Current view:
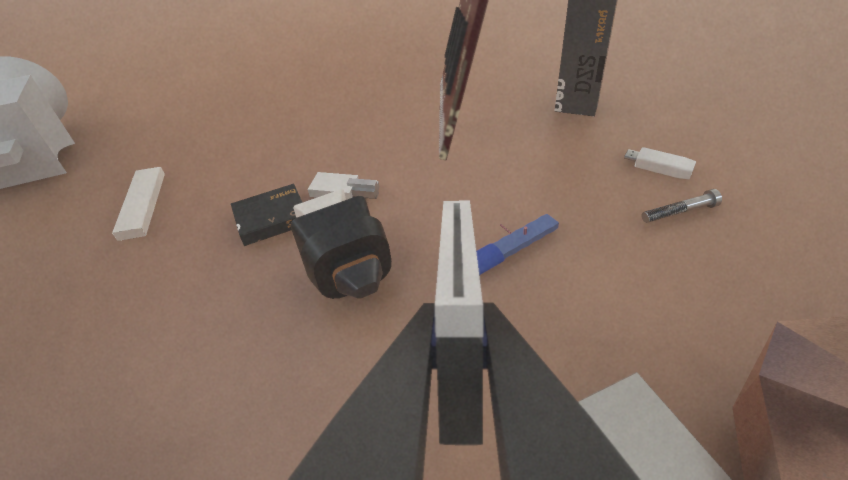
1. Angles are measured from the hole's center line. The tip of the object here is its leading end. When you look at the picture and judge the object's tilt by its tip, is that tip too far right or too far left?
The tip is too far left.
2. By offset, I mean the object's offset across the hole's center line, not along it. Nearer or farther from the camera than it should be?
farther
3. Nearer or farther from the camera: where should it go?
nearer
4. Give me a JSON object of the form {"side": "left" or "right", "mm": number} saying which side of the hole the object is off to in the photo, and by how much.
{"side": "left", "mm": 3.4}
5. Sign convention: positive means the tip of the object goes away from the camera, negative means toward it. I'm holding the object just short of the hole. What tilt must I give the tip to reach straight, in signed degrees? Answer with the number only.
-9
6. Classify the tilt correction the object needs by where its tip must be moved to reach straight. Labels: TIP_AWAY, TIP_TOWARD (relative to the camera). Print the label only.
TIP_TOWARD
